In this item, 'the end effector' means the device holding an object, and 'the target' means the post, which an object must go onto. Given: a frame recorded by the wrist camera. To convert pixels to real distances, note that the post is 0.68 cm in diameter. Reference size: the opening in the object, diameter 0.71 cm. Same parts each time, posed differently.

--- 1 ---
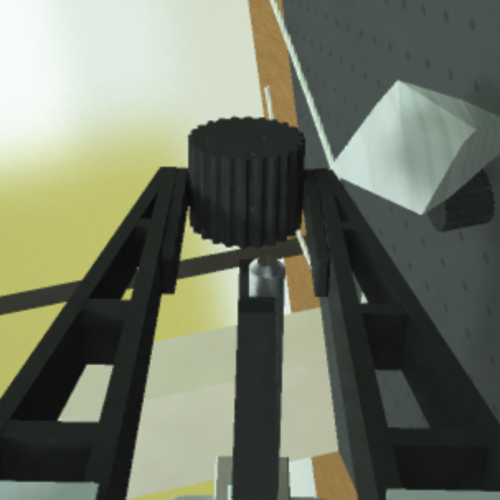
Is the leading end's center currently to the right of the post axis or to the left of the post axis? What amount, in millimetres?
left, 4.2 mm
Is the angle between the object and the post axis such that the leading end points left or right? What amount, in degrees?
0 degrees
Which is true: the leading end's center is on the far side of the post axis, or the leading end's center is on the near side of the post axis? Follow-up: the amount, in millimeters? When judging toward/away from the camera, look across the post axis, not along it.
far side, 0.9 mm
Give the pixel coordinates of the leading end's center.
[245, 220]
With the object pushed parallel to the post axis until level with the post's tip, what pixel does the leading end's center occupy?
[245, 257]

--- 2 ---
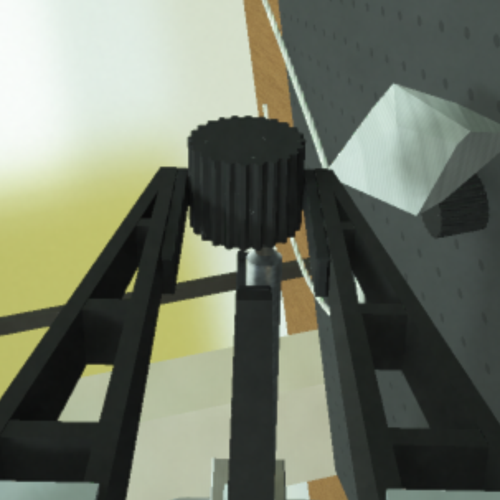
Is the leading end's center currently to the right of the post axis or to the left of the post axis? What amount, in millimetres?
left, 3.8 mm
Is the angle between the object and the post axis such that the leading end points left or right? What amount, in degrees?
0 degrees
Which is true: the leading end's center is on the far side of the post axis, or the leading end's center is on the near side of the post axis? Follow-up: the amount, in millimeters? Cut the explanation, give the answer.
near side, 2.3 mm
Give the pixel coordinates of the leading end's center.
[245, 220]
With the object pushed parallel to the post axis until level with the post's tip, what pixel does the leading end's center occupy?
[244, 256]

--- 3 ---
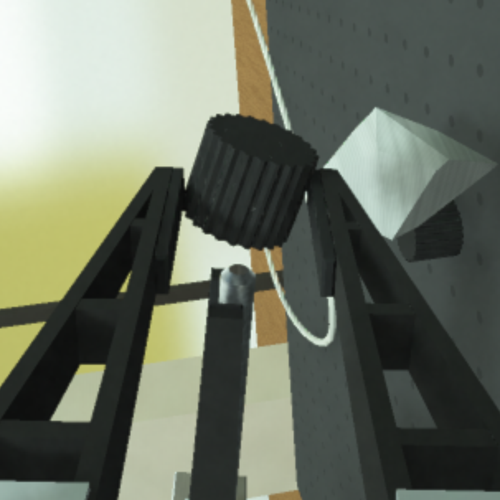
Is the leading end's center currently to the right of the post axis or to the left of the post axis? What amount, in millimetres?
left, 1.5 mm
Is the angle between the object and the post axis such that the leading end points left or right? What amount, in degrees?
left, 14 degrees
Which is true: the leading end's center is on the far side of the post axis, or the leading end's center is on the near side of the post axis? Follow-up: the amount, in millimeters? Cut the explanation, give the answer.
near side, 1.6 mm
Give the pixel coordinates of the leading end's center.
[234, 219]
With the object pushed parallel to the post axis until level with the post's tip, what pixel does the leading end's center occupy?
[230, 273]

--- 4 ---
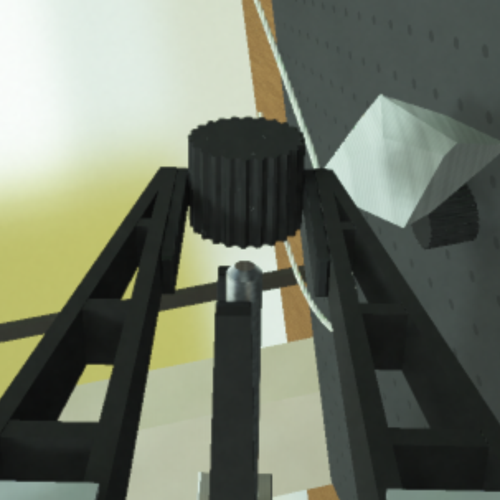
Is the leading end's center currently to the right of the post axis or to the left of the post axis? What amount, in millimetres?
0.0 mm
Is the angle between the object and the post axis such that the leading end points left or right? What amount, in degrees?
0 degrees
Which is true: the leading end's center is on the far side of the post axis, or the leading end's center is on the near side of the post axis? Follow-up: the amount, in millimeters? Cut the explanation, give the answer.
0.0 mm
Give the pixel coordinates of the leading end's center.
[245, 220]
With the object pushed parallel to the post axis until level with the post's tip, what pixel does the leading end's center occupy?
[244, 265]

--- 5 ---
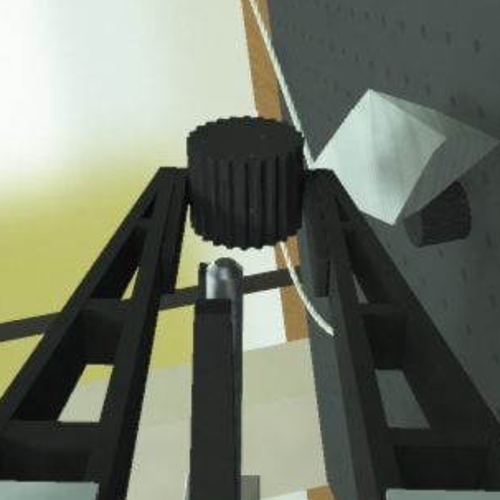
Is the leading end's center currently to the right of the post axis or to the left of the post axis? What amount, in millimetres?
right, 3.8 mm
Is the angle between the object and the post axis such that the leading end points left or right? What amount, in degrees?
right, 2 degrees
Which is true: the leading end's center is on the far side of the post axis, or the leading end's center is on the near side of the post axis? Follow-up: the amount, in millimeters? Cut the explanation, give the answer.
far side, 3.5 mm
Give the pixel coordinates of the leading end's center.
[246, 220]
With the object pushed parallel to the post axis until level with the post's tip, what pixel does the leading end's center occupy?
[245, 253]

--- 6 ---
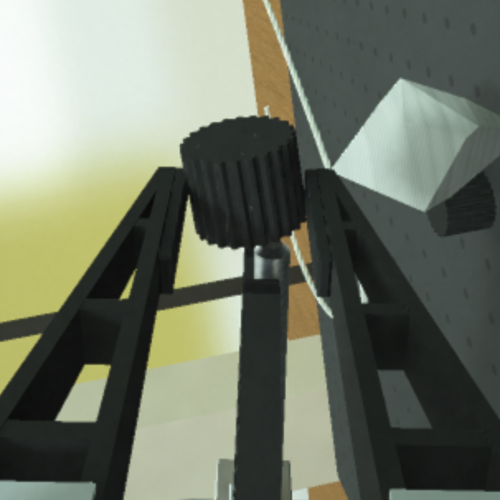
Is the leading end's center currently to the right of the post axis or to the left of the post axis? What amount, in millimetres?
left, 4.1 mm
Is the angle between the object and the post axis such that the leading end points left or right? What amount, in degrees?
right, 9 degrees
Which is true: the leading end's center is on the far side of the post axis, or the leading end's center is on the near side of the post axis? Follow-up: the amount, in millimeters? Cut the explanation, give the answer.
near side, 0.8 mm
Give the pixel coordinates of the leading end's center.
[250, 220]
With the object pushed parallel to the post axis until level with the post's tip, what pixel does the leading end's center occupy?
[250, 245]

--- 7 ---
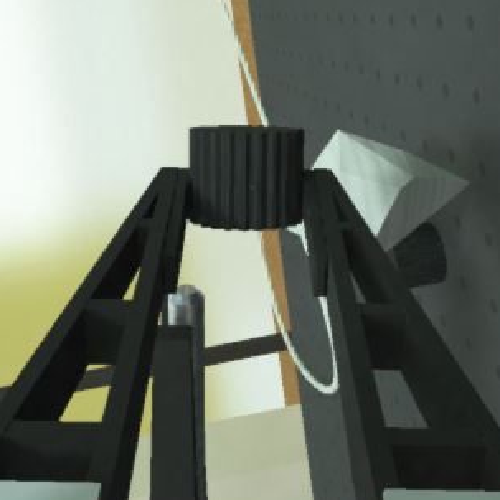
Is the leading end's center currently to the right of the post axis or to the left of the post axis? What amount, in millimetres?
right, 11.0 mm
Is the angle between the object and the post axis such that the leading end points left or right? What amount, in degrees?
0 degrees
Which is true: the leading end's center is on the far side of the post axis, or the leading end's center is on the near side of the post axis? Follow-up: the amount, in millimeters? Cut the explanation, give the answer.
near side, 0.5 mm
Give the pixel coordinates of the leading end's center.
[245, 220]
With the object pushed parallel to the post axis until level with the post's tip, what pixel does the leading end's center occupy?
[244, 290]
